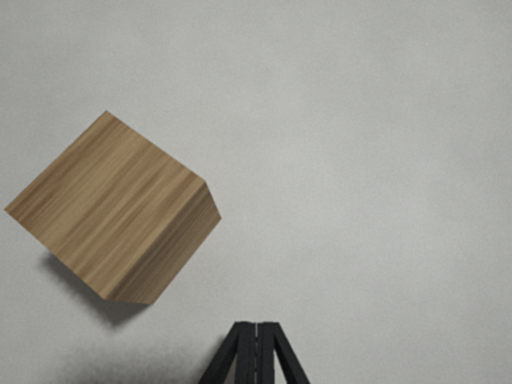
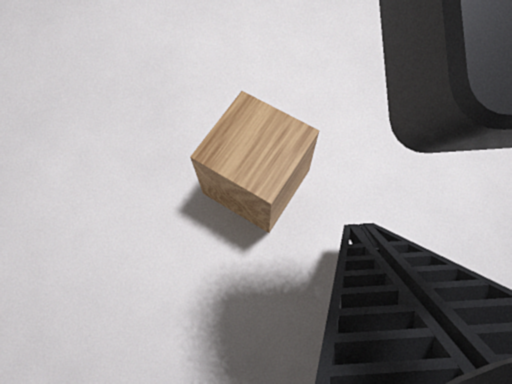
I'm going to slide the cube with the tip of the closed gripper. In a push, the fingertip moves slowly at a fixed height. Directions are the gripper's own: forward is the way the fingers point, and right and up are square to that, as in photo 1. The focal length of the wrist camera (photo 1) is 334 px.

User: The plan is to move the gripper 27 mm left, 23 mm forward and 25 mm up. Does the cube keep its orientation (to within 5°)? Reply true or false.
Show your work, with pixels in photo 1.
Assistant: The push goes from (256, 327) to (177, 214).
In photo 1, it goes mostly up.
The center of mass is at (131, 214).
The push's line passes right of the center of mass.
Pushing up, right of the center of mass, turns it counterclockwise.
Answer: false
